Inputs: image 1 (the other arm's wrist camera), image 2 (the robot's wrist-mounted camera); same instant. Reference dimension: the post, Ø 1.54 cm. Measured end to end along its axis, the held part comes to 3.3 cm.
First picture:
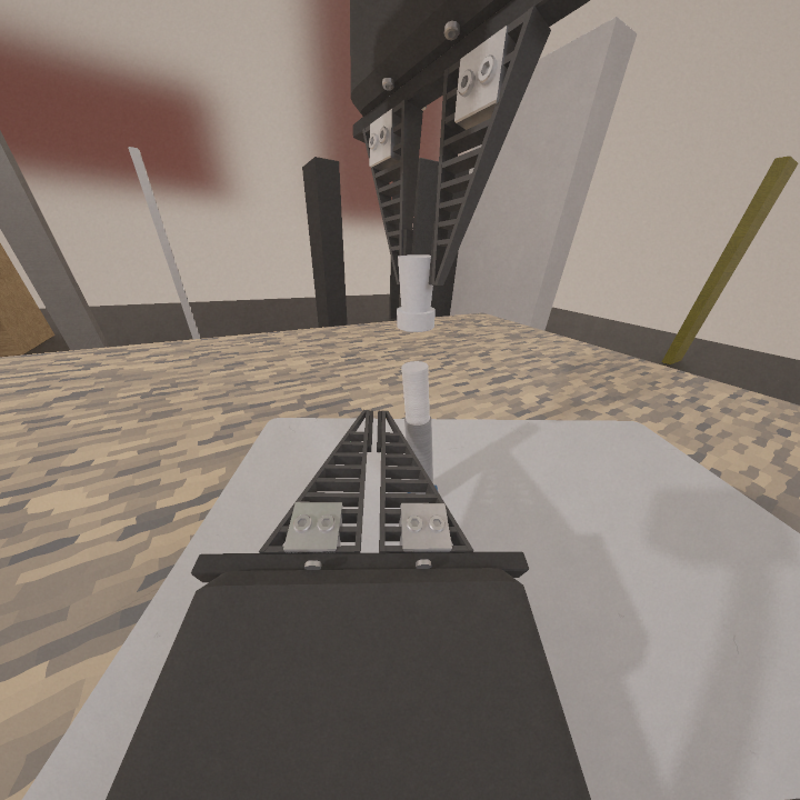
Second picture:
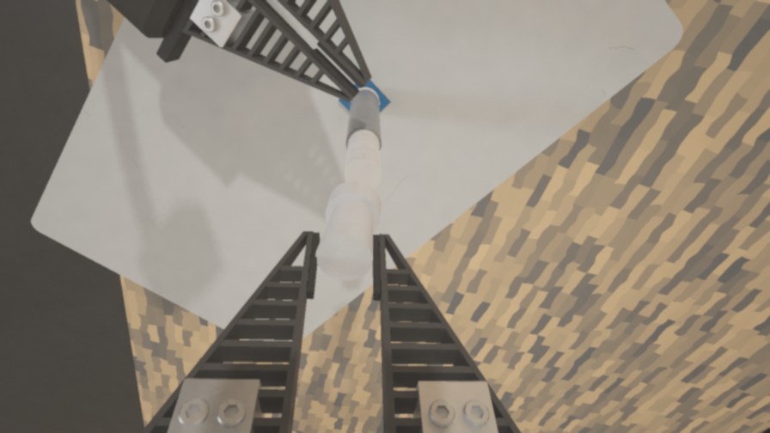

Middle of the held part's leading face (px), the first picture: [415, 326]
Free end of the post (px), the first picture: [414, 366]
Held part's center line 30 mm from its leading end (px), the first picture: [416, 263]
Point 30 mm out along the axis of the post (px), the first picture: [411, 313]
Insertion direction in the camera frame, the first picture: [0.08, 0.87, 0.49]
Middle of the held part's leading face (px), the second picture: [355, 203]
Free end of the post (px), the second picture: [362, 177]
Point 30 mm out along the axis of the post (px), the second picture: [361, 213]
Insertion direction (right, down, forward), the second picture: [-0.03, -0.52, 0.85]
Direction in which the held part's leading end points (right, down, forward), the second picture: [0.05, -0.54, 0.84]
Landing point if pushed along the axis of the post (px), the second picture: [356, 176]
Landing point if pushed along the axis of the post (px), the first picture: [417, 367]
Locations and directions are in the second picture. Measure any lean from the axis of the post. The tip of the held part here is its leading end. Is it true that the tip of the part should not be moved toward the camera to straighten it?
Yes
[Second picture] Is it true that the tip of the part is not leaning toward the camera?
No
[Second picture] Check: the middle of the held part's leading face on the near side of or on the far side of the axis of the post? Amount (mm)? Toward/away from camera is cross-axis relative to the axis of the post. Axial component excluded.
Near side, 0.1 mm
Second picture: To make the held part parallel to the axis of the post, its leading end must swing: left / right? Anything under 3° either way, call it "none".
Left
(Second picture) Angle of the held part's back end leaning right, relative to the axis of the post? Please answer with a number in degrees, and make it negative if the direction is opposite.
-4
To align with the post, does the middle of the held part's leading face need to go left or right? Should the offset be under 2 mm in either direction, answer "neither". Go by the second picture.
Right
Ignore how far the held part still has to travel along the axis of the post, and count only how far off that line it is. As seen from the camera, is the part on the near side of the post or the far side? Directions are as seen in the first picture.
near
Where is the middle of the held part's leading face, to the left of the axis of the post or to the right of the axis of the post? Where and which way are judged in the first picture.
Right
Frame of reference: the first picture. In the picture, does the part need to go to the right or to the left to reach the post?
It needs to go to the left.
